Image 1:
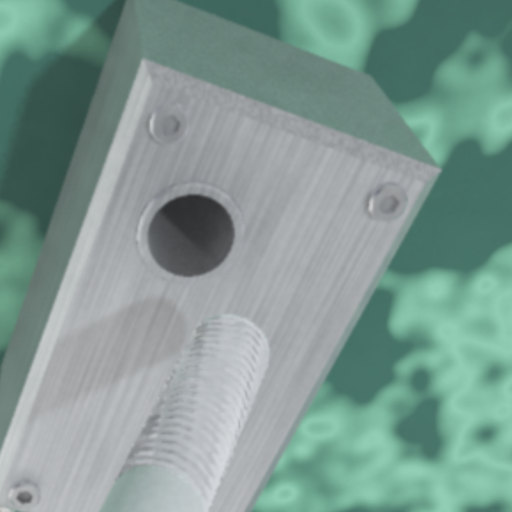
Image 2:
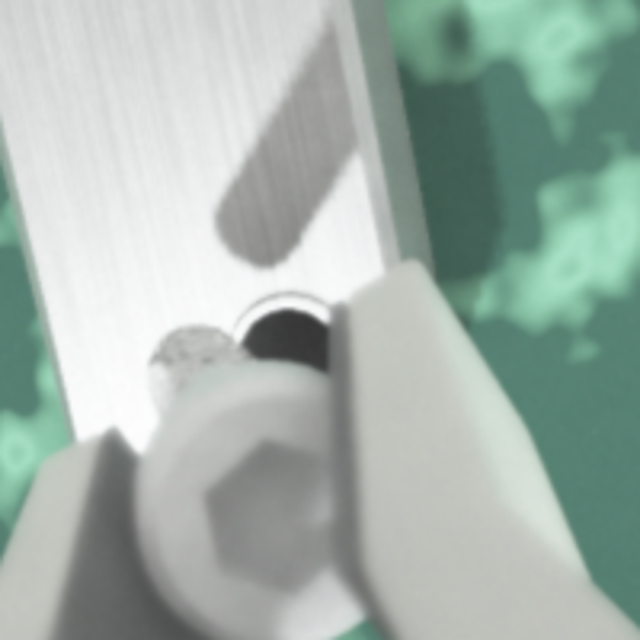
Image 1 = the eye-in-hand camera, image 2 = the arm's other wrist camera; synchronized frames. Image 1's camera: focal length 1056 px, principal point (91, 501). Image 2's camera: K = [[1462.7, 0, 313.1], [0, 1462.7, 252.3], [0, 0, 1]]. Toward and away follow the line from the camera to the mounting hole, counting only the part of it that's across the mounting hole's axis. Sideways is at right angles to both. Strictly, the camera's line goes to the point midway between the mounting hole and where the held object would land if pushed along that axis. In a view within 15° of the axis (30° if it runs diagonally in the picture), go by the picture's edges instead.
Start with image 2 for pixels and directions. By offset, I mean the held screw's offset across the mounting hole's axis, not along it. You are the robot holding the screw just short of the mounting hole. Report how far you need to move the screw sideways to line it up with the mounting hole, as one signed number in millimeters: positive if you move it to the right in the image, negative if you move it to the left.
+7.7 mm
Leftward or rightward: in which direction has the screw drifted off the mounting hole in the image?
Leftward
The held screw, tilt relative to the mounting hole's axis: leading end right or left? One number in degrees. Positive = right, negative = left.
-9
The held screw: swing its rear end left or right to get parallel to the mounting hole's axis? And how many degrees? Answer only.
9° left
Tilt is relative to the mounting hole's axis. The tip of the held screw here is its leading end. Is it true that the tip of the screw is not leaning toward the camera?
Yes
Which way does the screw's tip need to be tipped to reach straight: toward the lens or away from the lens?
Toward the lens, by 16°.
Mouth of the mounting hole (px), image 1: (190, 236)
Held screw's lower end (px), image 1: (230, 349)
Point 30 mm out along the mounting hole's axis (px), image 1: (211, 347)
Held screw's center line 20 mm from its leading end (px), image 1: (189, 436)
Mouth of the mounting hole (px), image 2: (289, 358)
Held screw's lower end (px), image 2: (195, 372)
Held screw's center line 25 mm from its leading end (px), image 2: (219, 411)
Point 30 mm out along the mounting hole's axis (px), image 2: (244, 453)
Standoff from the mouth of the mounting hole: 18.3 mm
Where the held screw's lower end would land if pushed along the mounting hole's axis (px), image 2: (229, 323)
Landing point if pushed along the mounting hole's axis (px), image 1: (216, 283)
